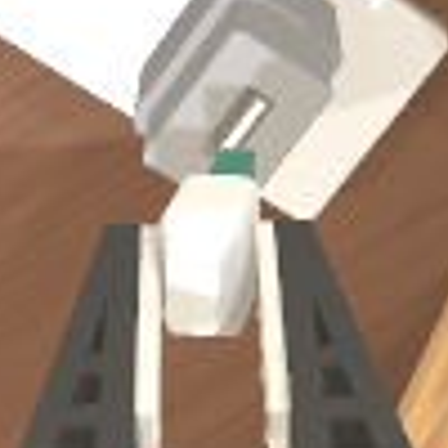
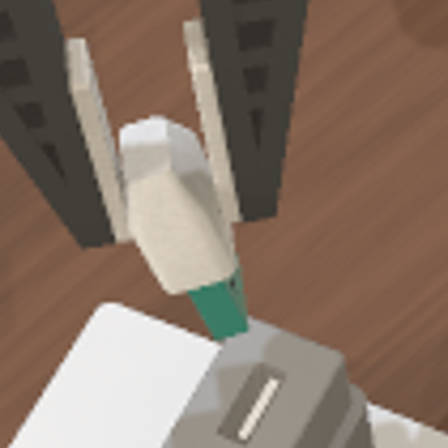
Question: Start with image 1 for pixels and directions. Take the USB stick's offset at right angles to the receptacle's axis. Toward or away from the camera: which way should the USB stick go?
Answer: Away from the camera

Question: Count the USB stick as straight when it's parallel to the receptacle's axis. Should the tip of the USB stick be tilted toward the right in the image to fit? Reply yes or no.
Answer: no

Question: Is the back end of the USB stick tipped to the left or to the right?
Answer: left

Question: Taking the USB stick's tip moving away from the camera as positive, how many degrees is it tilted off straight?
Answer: 6°

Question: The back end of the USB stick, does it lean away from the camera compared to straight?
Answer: No

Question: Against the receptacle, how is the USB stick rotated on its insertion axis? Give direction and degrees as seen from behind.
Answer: Anticlockwise 36°

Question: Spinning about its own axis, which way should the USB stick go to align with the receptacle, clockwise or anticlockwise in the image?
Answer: It should go clockwise.

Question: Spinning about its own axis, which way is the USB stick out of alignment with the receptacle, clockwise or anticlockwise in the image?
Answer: It's out anticlockwise.
